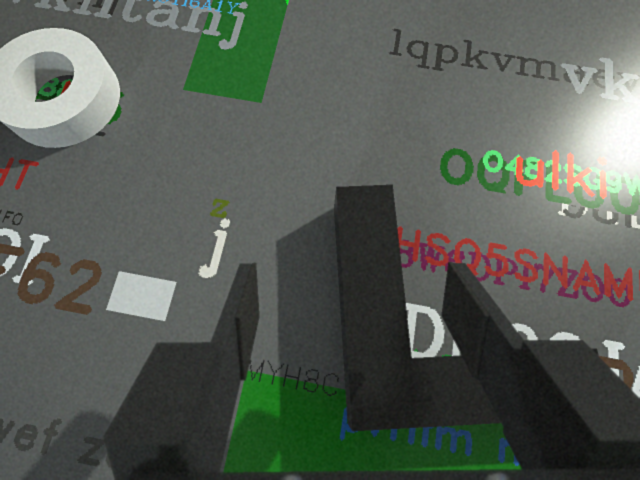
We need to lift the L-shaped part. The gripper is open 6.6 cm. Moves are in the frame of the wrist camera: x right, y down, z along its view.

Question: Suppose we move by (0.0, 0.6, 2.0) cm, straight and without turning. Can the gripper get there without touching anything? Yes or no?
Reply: Yes
